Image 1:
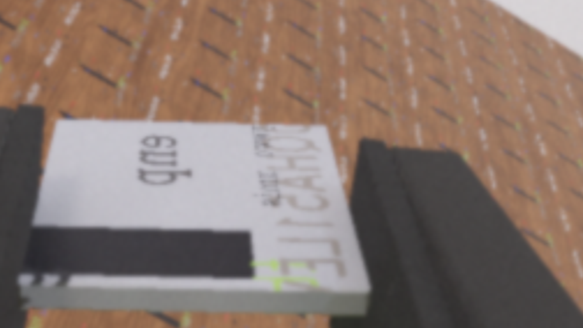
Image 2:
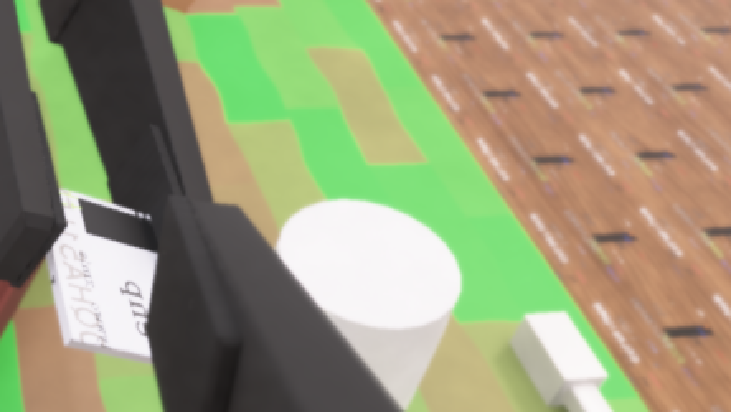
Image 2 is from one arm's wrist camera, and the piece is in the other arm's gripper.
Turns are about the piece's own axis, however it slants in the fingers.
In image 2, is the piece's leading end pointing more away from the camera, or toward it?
Toward
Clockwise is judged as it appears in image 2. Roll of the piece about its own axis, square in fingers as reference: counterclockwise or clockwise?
Clockwise
